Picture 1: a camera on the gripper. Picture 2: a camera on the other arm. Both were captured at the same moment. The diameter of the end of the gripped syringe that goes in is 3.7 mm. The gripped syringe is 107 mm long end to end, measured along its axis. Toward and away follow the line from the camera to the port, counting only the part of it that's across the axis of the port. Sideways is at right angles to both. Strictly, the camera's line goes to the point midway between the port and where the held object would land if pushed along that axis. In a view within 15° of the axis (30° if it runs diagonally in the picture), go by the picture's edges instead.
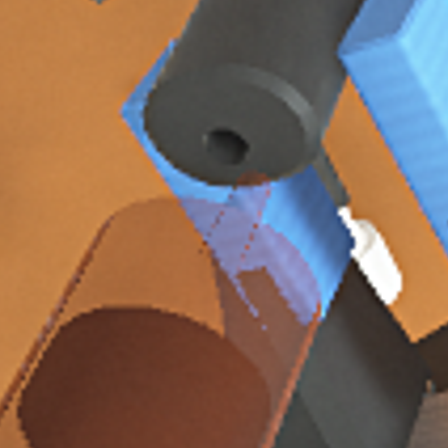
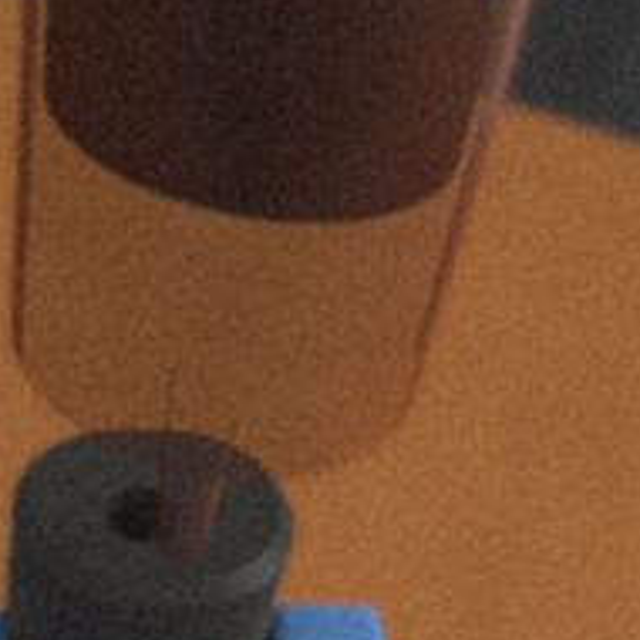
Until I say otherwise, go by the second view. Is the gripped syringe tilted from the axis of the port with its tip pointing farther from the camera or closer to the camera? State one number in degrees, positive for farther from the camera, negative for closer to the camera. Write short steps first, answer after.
Tip at x=178, y=542
30 mm back along its center line: x=261, y=57
If it were straight, that would be at x=270, y=68
The difference has a component of 8.8 px farther from the camera
At about 12.0 px/mm, that's 8.8 / 12.0 = 0.7 mm
Its tail end leans asin(0.7 / 30) = 1° that way, so its tip points closer to the camera
Answer: -1

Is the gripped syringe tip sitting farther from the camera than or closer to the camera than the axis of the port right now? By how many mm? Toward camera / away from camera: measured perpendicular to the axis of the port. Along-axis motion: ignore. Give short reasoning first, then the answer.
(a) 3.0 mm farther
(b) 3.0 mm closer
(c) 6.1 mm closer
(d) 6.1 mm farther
The second view: tip at x=178, y=542, port at x=142, y=514
The first view: tip at x=256, y=182, port at x=226, y=146
Let g be the gap along the axis, d the offset away from the second view's camera, and s the offset to the right in the second view
s ≈ 2.3 mm
In the second view it looks -1.2 mm out along the axis: 0.66 g + 0.75 d - 0.02 s = -1.2
In the first view it looks 2.0 mm out along the axis: 0.66 g - 0.61 d - 0.43 s = 2.0
Solving: g = 1.7 mm, d = -3.0 mm
Answer: b

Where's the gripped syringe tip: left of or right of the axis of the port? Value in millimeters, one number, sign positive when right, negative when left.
2.3
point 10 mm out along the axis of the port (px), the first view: x=196, y=213
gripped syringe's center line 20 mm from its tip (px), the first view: x=190, y=322
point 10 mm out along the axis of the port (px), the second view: x=163, y=389
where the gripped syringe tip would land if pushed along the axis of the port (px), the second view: x=174, y=562
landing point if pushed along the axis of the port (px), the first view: x=260, y=171

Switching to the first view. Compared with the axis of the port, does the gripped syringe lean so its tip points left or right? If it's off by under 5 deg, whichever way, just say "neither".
neither

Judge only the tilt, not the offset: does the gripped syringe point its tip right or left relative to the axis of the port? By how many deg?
1 deg right
